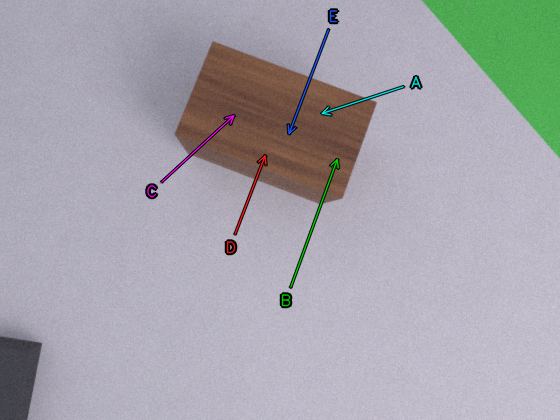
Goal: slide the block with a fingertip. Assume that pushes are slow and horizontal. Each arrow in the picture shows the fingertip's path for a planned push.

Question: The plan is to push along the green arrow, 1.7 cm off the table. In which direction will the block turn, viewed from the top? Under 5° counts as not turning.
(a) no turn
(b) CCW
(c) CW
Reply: b

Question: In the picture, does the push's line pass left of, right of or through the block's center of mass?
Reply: Right of it

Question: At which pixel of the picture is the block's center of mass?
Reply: (271, 130)

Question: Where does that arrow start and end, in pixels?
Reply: From (290, 287) to (337, 159)
